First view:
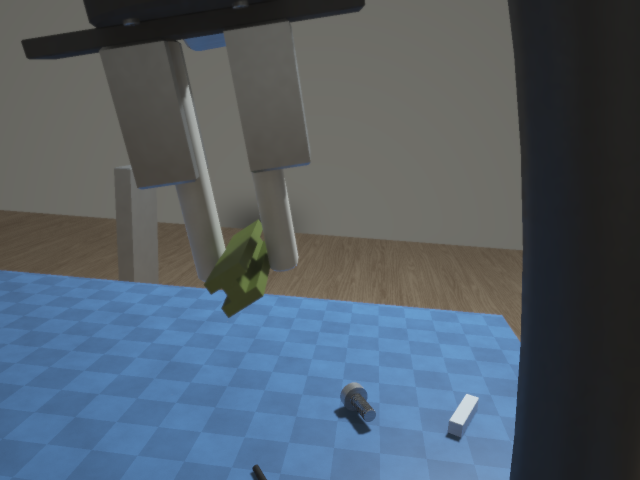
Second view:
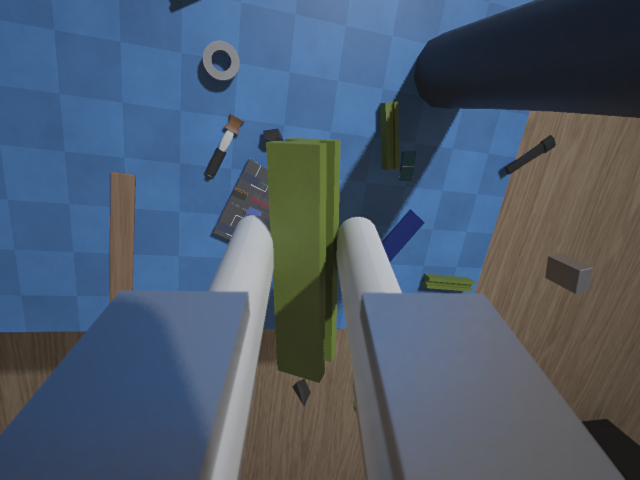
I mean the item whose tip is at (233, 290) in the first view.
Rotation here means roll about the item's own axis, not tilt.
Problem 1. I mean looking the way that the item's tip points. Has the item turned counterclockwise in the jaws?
No
